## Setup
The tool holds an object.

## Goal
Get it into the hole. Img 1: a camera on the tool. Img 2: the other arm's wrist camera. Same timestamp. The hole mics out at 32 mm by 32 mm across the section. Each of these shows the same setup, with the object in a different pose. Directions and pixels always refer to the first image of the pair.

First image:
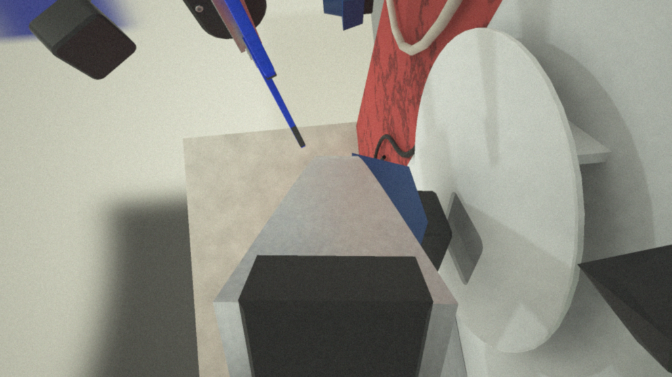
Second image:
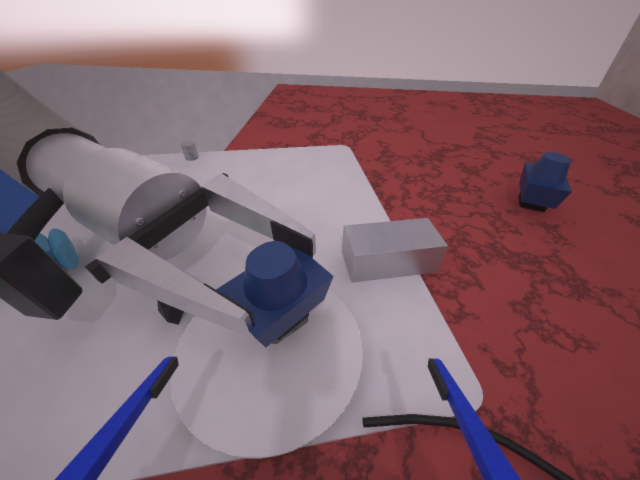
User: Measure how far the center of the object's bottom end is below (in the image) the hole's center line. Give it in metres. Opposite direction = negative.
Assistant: -0.0037
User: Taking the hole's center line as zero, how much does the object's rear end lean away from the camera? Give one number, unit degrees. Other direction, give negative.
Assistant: -1
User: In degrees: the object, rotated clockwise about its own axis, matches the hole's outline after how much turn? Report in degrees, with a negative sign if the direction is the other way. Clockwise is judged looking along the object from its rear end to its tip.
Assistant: 3
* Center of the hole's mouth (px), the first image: (458, 237)
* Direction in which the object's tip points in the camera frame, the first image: [1.00, 0.01, 0.00]

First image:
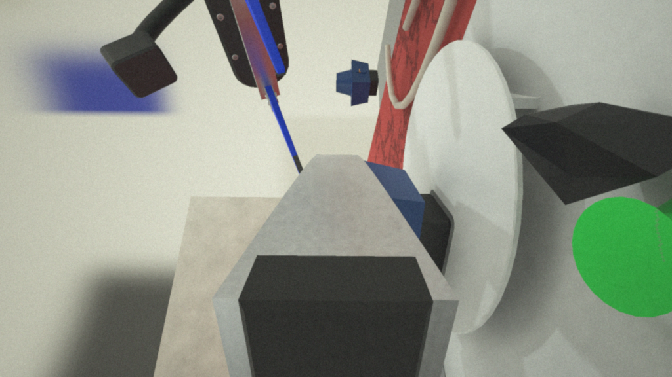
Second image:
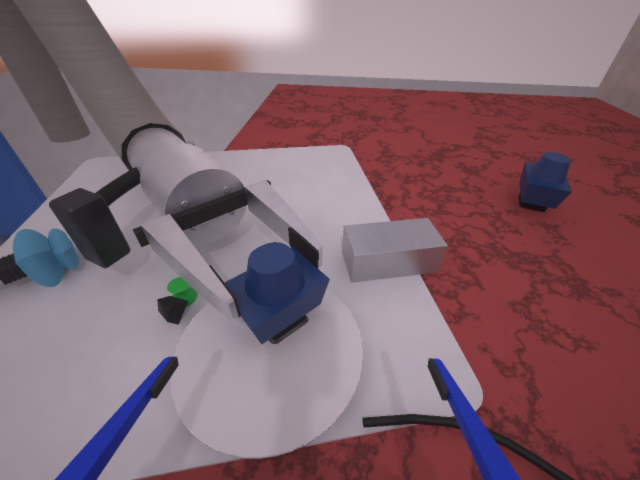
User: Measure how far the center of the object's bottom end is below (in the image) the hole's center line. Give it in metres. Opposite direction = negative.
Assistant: 0.0000
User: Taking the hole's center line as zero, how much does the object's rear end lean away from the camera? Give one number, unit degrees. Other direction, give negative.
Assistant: 0
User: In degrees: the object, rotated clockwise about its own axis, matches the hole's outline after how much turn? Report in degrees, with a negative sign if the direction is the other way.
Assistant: 0
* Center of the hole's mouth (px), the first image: (436, 232)
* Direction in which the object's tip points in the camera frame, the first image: [1.00, 0.01, 0.00]

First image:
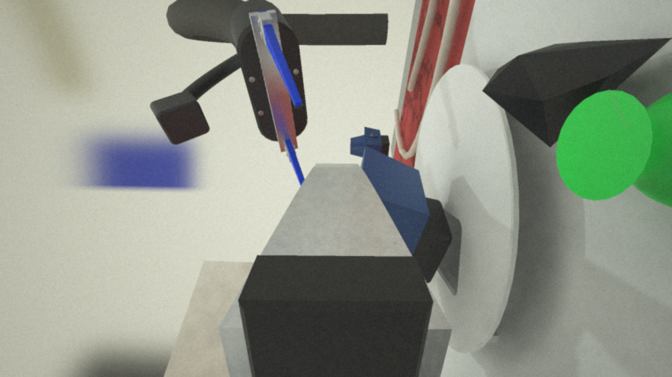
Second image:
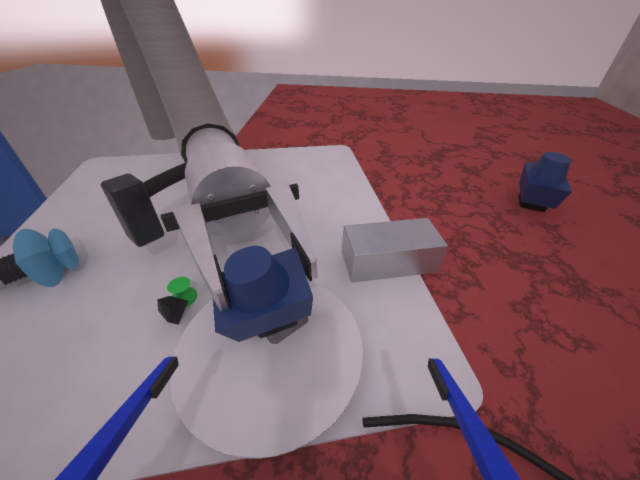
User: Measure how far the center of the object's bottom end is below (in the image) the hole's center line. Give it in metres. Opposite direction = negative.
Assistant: -0.0026
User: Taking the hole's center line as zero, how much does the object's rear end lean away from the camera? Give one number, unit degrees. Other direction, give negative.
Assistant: -4
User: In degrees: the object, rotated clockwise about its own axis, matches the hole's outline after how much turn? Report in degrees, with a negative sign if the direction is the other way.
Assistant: -23
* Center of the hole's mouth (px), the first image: (446, 247)
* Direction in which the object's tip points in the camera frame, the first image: [0.98, 0.21, -0.03]

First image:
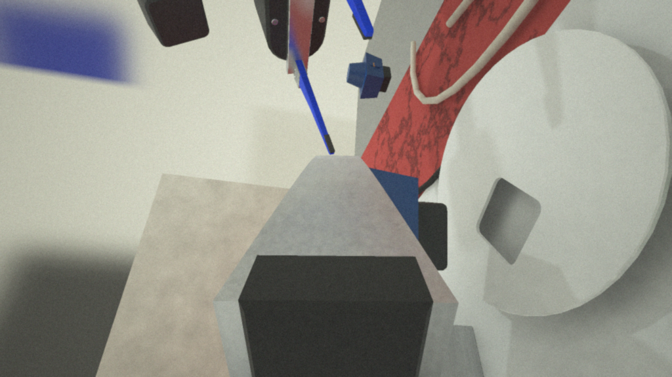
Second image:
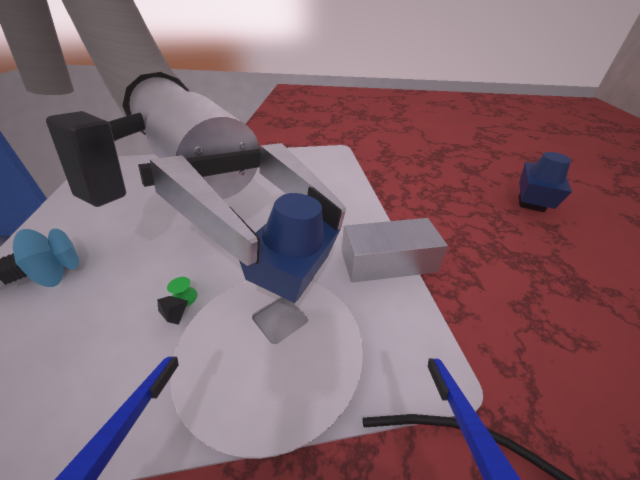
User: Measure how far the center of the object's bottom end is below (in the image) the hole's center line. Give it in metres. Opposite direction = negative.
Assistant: 0.0099
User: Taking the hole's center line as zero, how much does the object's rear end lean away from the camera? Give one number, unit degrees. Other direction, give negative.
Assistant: 7
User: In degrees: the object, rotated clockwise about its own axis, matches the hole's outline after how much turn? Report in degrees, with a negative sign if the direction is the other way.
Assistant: 25
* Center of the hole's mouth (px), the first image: (503, 219)
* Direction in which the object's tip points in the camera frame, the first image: [1.00, 0.01, 0.00]

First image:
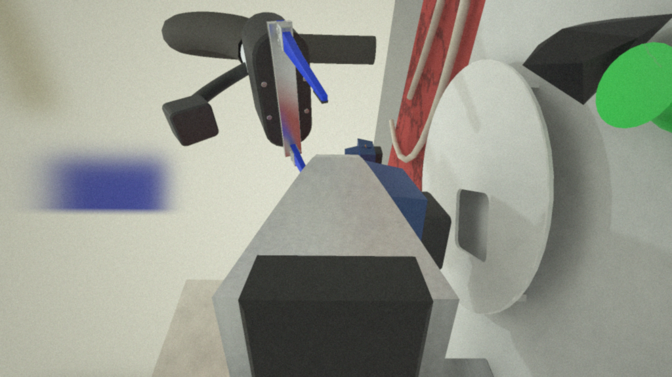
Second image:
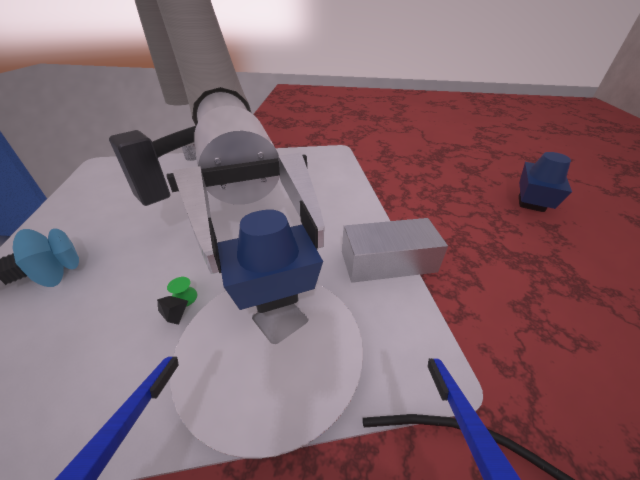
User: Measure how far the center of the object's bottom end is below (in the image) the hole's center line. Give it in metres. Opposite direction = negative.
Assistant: 0.0031
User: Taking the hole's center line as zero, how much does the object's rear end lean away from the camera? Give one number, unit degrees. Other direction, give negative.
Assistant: -2
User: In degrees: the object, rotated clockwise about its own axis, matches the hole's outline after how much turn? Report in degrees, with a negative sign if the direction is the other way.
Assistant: -20
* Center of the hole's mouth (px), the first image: (469, 222)
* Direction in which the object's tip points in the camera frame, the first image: [1.00, -0.02, 0.06]

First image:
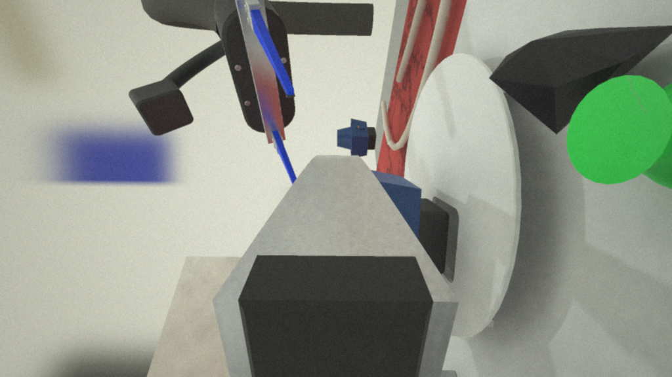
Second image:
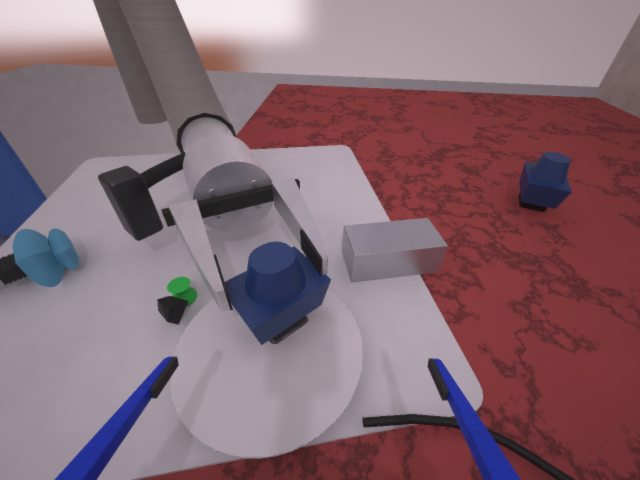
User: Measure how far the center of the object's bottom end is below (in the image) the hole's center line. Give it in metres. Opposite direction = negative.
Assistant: -0.0010
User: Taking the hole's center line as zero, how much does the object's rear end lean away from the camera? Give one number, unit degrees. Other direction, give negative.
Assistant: 0
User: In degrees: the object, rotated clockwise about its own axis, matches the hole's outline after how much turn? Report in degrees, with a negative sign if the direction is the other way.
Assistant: -1
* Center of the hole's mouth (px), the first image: (441, 236)
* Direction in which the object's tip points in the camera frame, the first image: [1.00, 0.01, 0.00]
